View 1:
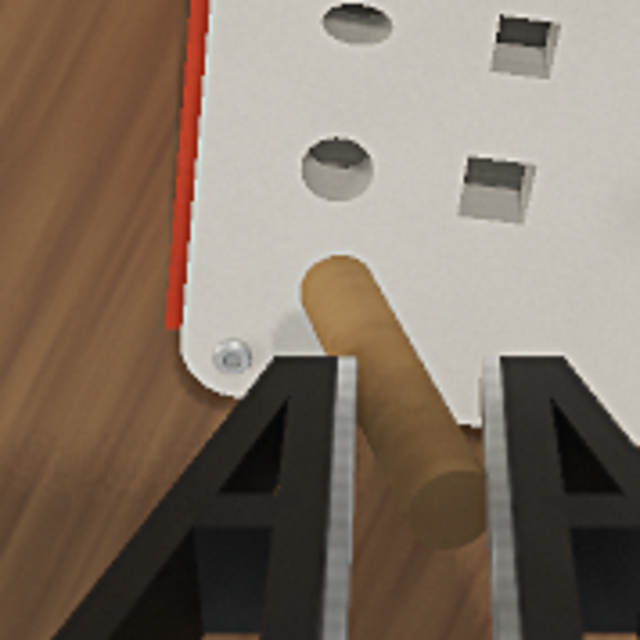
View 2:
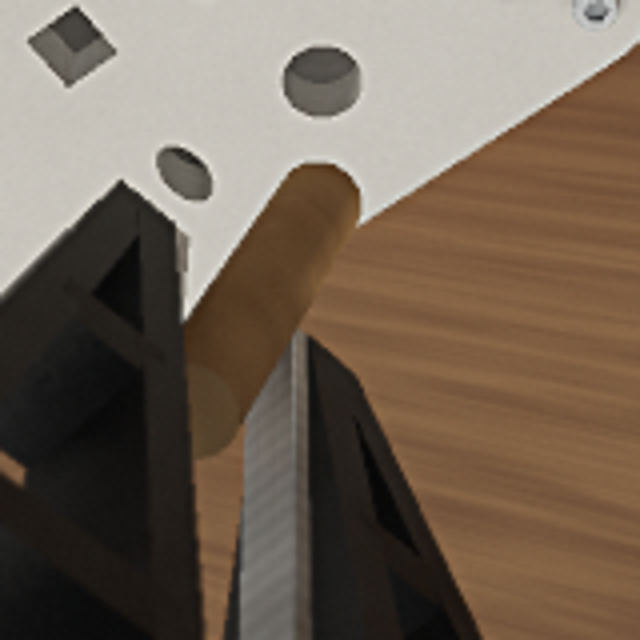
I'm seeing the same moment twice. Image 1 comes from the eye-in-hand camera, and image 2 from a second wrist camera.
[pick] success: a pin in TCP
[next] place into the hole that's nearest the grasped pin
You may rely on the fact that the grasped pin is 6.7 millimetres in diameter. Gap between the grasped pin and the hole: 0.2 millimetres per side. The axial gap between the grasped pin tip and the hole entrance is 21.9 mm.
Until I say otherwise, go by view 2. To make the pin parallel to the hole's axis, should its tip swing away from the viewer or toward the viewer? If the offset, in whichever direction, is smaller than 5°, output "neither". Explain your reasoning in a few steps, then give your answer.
Tip at (320,201)
30 mm back along its center line: (212,371)
If it were straight, that would be at (327,431)
The difference has a component of 53.0 px toward the viewer
At about 12.78 px/mm, that's 53.0 / 12.78 = 4.1 mm
Its rear end leans asin(4.1 / 30) = 8° that way, so its tip points away from the viewer
Answer: toward
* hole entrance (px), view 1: (337,170)
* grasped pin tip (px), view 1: (336,289)
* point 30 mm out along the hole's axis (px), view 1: (325,341)
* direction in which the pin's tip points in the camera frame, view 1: [-0.27, -0.50, 0.82]
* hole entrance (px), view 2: (322,82)
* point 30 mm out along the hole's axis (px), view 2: (328,260)
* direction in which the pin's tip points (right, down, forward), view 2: [0.24, -0.35, 0.91]
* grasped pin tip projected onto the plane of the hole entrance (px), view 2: (316,77)
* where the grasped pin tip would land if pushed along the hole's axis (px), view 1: (344,169)
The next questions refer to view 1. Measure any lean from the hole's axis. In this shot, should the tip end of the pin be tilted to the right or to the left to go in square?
It should be tilted to the right.
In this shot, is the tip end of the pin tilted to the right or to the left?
It's tilted to the left.
